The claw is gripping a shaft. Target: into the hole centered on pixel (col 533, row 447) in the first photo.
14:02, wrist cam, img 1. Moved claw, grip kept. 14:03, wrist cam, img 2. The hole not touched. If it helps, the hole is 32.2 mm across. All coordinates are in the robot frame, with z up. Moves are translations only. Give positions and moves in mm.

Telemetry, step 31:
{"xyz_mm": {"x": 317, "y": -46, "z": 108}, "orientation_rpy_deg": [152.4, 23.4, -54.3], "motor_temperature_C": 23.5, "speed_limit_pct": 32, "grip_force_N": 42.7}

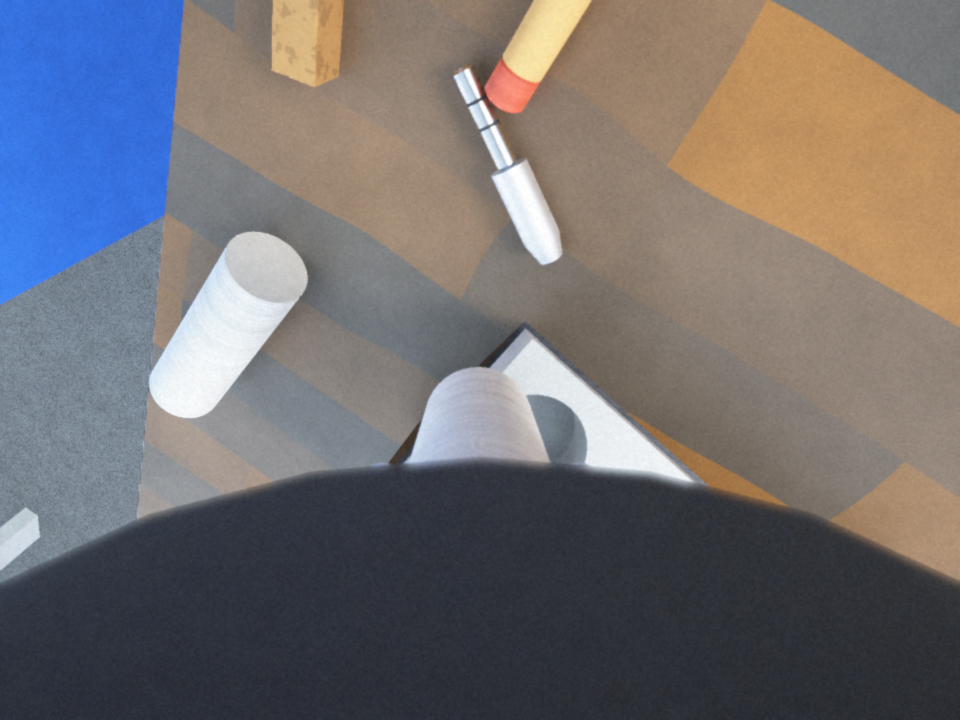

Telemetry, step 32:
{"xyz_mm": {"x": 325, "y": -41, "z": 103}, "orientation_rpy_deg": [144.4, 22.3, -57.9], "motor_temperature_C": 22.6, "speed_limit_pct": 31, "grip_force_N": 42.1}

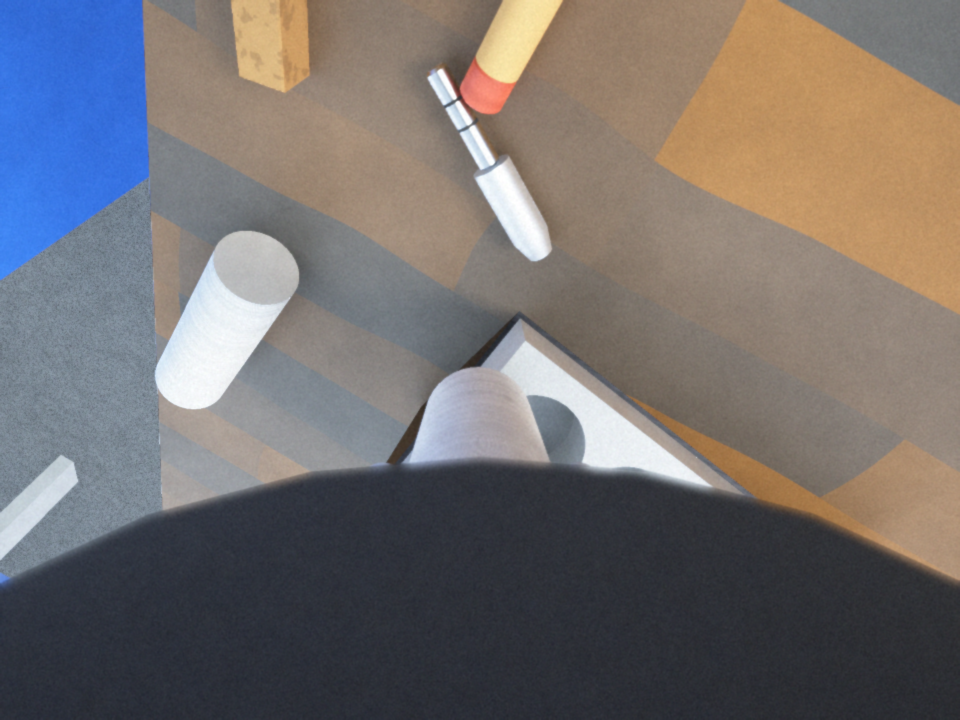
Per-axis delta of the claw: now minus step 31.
{"x": 8, "y": 5, "z": -5}

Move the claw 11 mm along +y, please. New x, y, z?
{"x": 325, "y": -30, "z": 103}
